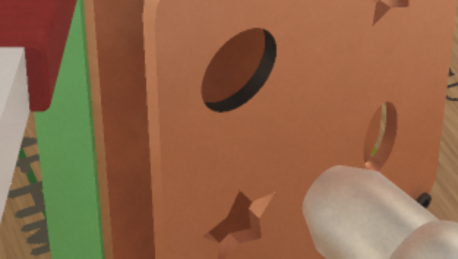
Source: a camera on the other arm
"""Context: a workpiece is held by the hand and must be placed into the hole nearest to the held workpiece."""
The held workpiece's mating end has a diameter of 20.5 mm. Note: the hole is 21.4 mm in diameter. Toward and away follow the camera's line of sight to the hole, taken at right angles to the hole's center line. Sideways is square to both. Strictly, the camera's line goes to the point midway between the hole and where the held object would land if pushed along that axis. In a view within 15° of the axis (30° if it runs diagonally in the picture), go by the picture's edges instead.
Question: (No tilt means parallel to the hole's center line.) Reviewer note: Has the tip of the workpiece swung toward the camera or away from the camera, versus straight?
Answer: The tip has swung 2.9° toward the camera.
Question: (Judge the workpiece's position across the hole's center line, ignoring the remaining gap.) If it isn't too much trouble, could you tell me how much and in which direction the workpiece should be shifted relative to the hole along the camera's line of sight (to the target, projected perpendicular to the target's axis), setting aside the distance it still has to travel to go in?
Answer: 10 mm toward the camera
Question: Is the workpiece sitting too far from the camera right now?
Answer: Yes
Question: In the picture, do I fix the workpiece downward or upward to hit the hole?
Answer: Fix it upward in the picture.
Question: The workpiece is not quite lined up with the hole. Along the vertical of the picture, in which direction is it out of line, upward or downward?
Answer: Downward
